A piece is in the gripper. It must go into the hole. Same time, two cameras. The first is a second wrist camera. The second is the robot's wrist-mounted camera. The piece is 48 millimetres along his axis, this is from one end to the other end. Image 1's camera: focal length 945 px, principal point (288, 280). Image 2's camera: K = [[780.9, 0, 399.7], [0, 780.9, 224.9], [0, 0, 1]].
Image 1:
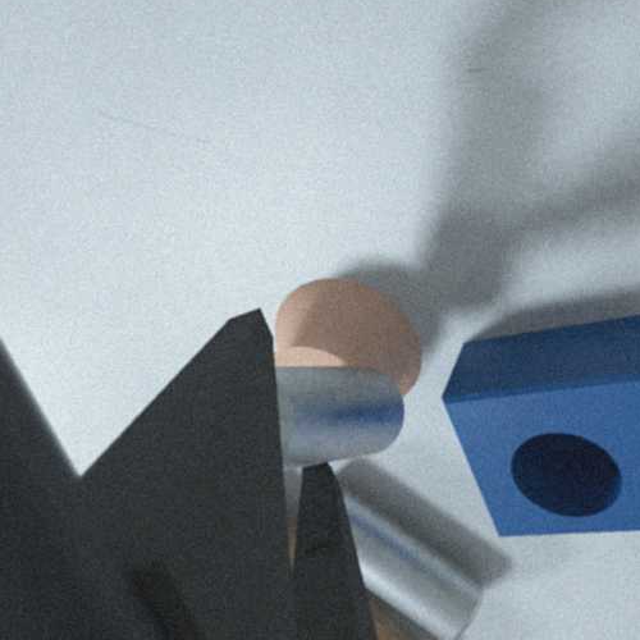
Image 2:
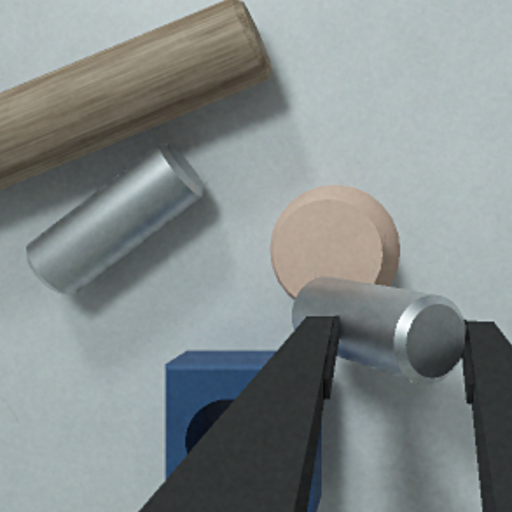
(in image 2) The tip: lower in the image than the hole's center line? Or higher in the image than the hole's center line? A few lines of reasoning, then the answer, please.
Tip at (321, 312), hole at (228, 441)
Gap along the axis ≈ 4.4 mm
Pushed straight in, it lands at (323, 310)
Its miss has a component of 131.7 px toward the top of the picture
Scale that way ≈ 3.85 px/mm
Offset = 131.7 / 3.85 = 34.2 mm
So: Higher

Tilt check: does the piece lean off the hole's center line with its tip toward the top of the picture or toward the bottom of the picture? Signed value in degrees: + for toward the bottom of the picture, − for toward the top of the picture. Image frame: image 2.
-1

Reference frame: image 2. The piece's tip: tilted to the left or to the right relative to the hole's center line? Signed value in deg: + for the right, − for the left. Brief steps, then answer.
Tip at (321, 312)
30 mm back along its center line: (386, 328)
If it were straight, that would be at (307, 329)
The difference has a component of 78.0 px to the right
At about 4.58 px/mm, that's 78.0 / 4.58 = 17.0 mm
Its back end leans asin(17.0 / 30) = 35° that way, so its tip points to the left
So: -35

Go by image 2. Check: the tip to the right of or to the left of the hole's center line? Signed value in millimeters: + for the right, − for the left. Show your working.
Tip at (321, 312), hole at (228, 441)
Gap along the axis ≈ 4.4 mm
Pushed straight in, it lands at (323, 310)
Its miss has a component of 95.2 px to the right
Scale that way ≈ 3.86 px/mm
Offset = 95.2 / 3.86 = 24.7 mm
So: +24.7
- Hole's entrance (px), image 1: (565, 475)
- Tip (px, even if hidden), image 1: (367, 410)
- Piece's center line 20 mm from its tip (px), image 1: (322, 414)
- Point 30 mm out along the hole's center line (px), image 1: (541, 584)
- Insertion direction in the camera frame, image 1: [0.37, -0.49, 0.79]
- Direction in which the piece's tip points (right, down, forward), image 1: [0.51, 0.08, 0.86]
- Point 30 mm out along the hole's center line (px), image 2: (197, 480)
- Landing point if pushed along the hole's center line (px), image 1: (374, 397)

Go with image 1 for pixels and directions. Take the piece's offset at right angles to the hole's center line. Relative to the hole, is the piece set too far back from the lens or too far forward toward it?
Too far forward toward the lens, 1.3 mm.
